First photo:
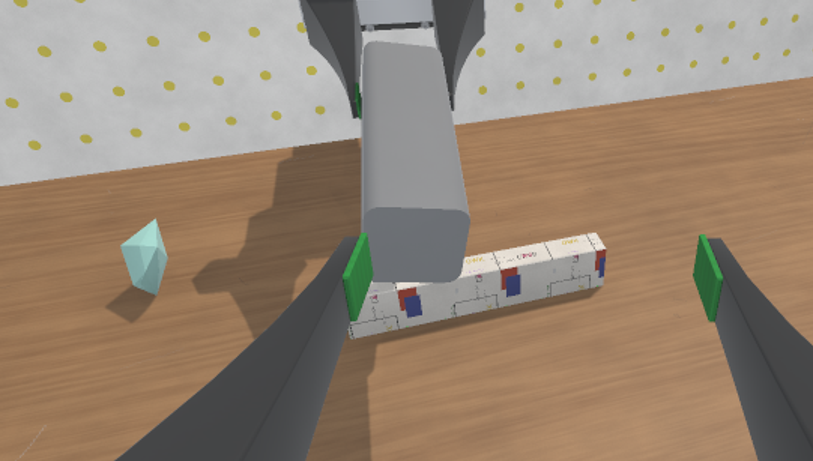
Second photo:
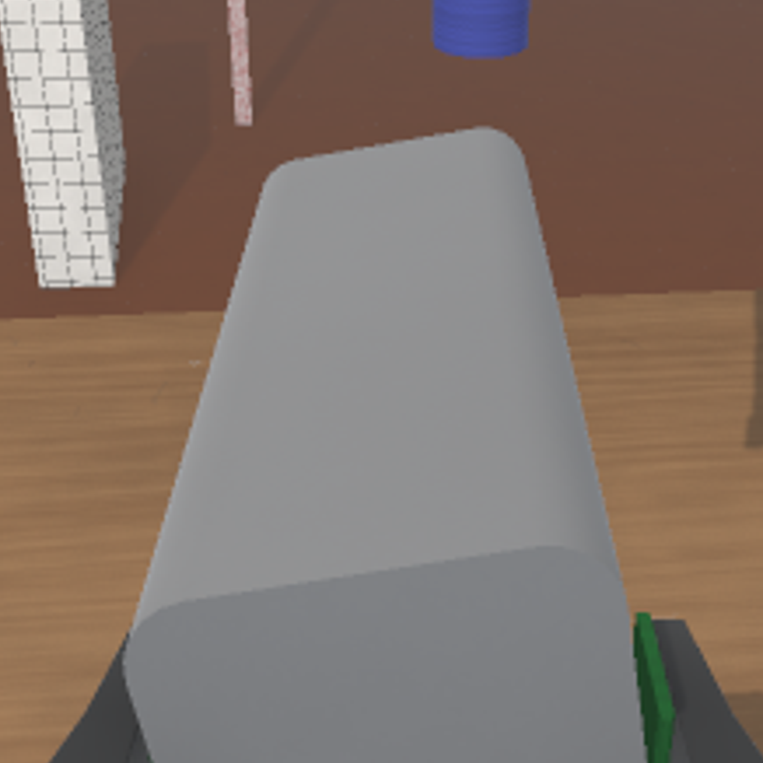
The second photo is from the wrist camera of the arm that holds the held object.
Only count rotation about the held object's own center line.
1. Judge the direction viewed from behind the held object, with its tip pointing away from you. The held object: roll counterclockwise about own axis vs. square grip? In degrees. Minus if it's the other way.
10
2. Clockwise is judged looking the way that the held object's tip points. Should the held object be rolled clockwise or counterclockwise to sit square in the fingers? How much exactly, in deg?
clockwise, 10 degrees
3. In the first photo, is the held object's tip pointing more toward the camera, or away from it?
toward
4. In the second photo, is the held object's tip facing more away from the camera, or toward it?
away
